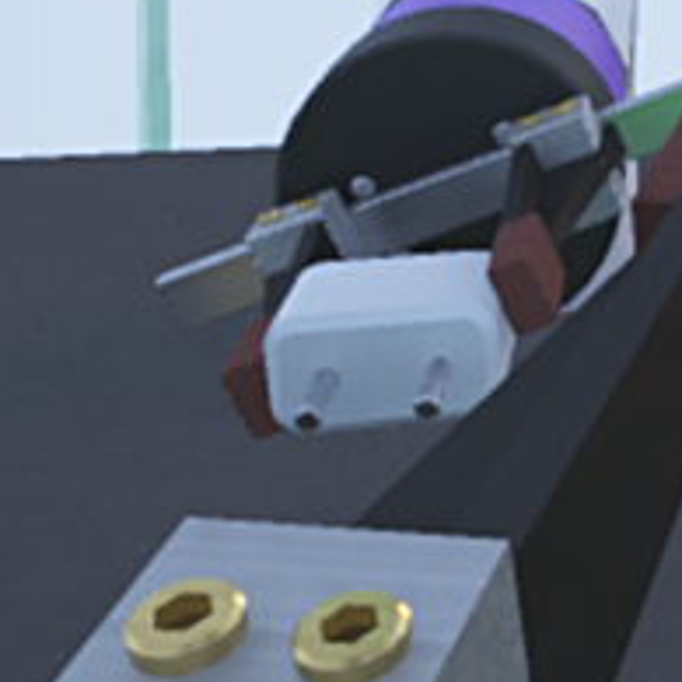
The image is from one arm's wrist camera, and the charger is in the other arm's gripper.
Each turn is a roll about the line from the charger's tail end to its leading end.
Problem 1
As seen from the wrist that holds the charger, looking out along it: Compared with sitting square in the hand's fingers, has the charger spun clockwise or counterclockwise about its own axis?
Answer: Counterclockwise

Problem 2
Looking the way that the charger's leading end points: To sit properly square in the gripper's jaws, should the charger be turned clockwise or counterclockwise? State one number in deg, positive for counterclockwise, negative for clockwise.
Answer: -18.3

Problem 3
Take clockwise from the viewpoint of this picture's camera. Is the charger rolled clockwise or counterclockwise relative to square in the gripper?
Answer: Clockwise
